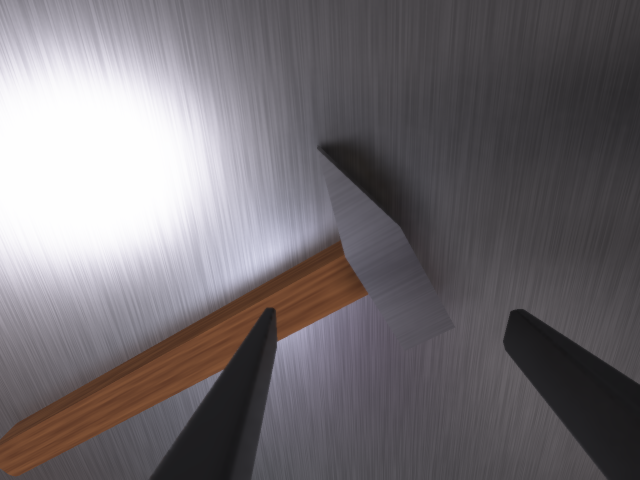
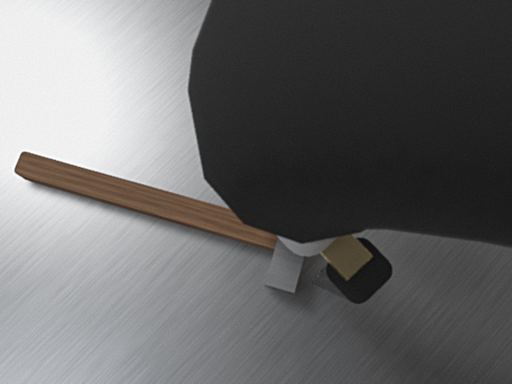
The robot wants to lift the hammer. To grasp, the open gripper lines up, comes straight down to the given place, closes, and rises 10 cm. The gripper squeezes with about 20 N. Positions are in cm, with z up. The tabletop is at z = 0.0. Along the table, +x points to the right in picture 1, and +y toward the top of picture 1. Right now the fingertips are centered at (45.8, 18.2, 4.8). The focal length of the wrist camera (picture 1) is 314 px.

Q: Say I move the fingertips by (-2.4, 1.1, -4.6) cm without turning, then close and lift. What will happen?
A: A finger hits the hammer on the way in.

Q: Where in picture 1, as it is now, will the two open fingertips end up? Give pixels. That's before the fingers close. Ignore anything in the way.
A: (234, 240) and (397, 240)

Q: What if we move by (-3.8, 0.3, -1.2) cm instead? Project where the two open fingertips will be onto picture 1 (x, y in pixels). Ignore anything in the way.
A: (167, 297) and (375, 298)

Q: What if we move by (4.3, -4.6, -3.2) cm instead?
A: (386, 368) and (541, 369)

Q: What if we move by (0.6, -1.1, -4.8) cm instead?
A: (304, 284) and (456, 284)

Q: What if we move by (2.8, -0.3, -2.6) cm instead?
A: (357, 291) and (539, 292)
